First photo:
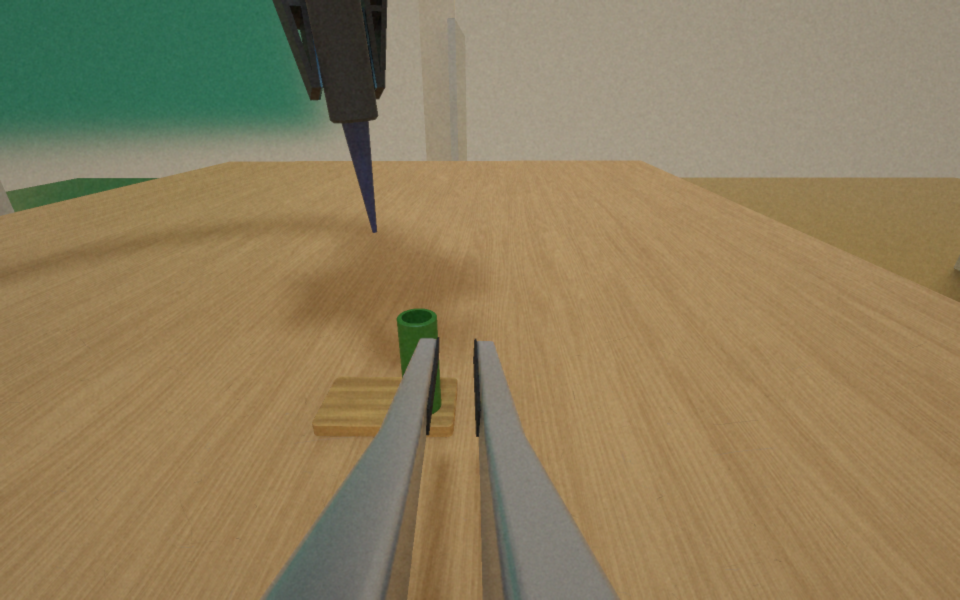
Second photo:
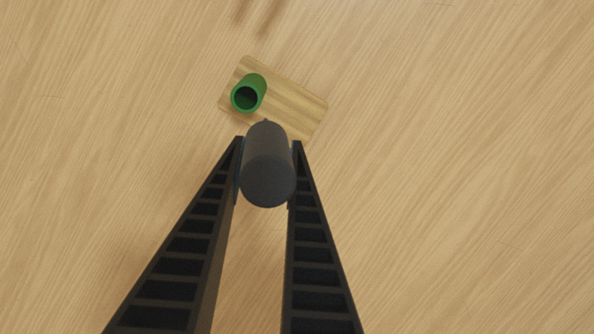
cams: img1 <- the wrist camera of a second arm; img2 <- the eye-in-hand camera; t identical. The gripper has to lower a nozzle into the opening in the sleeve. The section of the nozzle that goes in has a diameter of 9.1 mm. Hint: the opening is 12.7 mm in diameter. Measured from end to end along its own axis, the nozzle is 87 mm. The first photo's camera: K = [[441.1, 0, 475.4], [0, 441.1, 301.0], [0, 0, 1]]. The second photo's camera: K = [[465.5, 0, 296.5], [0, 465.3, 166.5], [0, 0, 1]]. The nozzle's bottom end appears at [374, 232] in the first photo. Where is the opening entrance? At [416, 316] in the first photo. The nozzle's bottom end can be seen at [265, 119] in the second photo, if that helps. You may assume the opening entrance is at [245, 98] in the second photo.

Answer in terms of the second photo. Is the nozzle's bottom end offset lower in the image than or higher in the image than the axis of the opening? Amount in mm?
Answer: lower, 4.0 mm
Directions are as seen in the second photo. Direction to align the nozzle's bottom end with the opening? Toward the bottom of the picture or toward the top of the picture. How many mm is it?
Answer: up, 4.0 mm
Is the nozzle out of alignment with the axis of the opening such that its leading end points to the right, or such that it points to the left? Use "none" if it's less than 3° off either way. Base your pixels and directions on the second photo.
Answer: left
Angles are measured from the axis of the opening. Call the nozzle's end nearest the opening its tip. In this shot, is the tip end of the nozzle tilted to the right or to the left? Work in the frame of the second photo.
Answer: It's tilted to the left.
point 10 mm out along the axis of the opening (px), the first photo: [415, 294]
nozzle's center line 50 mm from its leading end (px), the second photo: [266, 148]
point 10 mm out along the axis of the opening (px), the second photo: [243, 101]
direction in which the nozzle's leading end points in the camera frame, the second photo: [-0.07, -0.30, 0.95]
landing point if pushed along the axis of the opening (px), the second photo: [270, 105]
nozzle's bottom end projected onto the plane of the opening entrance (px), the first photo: [384, 319]
